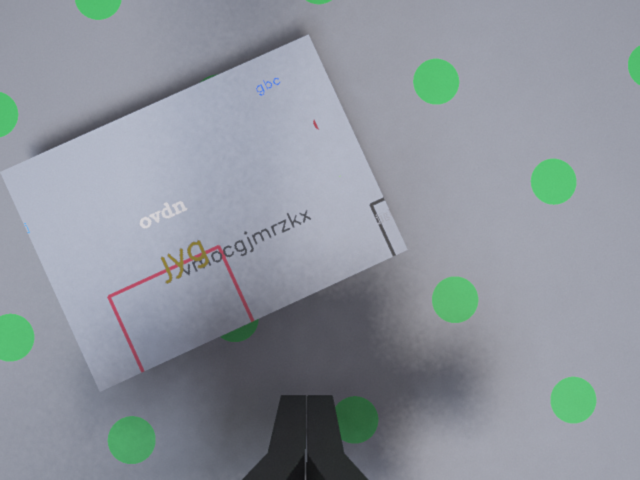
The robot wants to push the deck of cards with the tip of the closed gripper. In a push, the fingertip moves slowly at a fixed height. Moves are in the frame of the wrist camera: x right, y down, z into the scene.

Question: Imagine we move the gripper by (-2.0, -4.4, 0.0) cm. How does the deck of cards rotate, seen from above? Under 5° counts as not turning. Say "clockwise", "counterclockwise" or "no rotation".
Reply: no rotation

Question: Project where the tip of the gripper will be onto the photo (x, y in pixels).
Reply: (236, 271)

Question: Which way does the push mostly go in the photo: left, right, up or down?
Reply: up

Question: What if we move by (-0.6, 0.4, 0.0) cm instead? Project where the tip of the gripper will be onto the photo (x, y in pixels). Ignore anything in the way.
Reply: (286, 439)

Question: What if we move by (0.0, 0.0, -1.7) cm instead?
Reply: (304, 450)

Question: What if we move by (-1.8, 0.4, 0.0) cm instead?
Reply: (241, 439)
